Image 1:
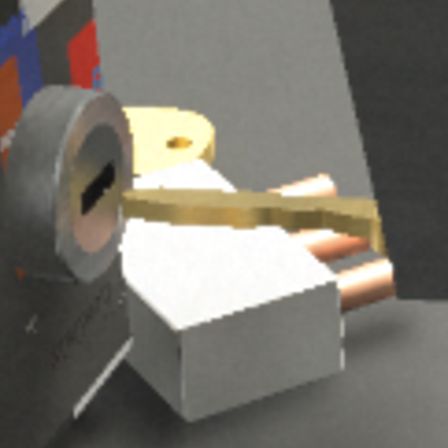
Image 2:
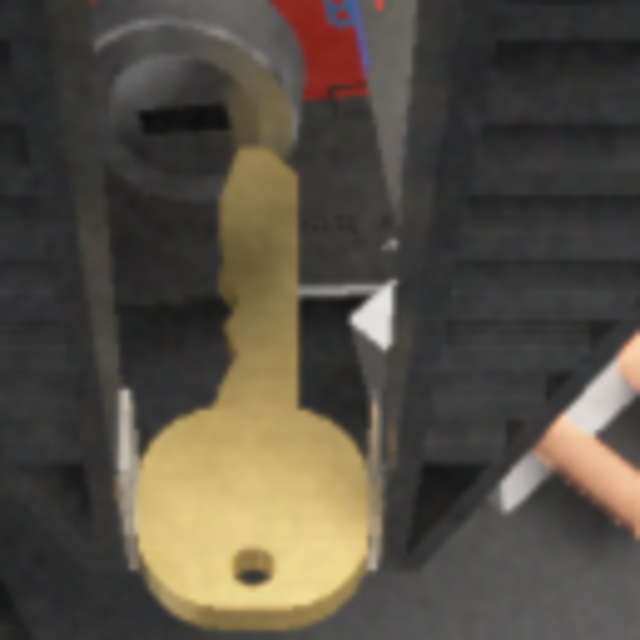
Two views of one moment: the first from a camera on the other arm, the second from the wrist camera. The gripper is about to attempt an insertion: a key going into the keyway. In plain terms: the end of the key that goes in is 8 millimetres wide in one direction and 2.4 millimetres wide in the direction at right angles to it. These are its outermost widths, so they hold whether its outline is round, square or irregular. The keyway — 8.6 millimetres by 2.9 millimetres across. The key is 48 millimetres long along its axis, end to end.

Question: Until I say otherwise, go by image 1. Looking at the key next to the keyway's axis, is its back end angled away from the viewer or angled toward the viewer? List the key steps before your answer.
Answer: Tip at (125, 203)
20 mm back along its center line: (302, 215)
If it were straight, that would be at (296, 226)
The difference has a component of 6.9 px away from the viewer
At about 3.03 px/mm, that's 6.9 / 3.03 = 2.3 mm
Its back end leans asin(2.3 / 20) = 7° that way, so its tip points toward the viewer
=> away

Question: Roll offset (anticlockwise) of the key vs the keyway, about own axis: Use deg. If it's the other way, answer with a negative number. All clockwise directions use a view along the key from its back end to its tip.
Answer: -13

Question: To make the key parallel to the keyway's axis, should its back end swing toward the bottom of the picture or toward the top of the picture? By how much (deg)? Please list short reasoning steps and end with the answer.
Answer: Tip at (125, 203)
20 mm back along its center line: (302, 215)
If it were straight, that would be at (296, 226)
The difference has a component of 11.5 px toward the top of the picture
At about 9.19 px/mm, that's 11.5 / 9.19 = 1.3 mm
Its back end leans asin(1.3 / 20) = 4° that way, so its tip points toward the bottom of the picture
=> down, 4 degrees

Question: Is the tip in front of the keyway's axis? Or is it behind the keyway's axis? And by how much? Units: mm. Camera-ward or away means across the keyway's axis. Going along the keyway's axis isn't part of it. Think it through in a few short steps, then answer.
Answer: Image 1: tip at (125, 203), keyway at (97, 188)
Image 2: tip at (253, 158), keyway at (184, 118)
Let g be the gap along the axis, d the offset away from image 1's camera, and s the offset downward in image 1
s ≈ 1.3 mm
In image 1 it looks 3.2 mm out along the axis: 0.92 g + 0.4 d = 3.2
In image 2 it looks 6.8 mm across the axis (right is positive): 0.99 d - 0.14 s = 6.8
Solving: g = 0.4 mm, d = 7.1 mm
=> behind, 7.1 mm

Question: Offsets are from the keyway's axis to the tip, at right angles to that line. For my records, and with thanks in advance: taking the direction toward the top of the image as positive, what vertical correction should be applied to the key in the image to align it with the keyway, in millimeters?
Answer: +1.3 mm

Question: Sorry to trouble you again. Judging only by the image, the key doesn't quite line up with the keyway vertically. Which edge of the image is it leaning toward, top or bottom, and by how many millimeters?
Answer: Bottom, 1.3 mm
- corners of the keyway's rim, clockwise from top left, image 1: (112, 158), (115, 181), (82, 218), (79, 194)
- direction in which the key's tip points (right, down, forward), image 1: [-0.99, -0.07, 0.11]
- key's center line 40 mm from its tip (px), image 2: (253, 534)
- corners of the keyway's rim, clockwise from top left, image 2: (135, 109), (225, 102), (233, 128), (144, 134)
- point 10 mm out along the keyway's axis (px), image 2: (169, 210)
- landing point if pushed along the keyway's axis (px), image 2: (253, 155)
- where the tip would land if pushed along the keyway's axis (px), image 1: (122, 203)

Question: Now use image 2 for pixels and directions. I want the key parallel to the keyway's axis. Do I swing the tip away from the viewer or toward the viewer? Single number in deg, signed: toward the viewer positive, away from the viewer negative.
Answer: 2

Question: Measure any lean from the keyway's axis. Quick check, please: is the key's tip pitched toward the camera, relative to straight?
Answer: No
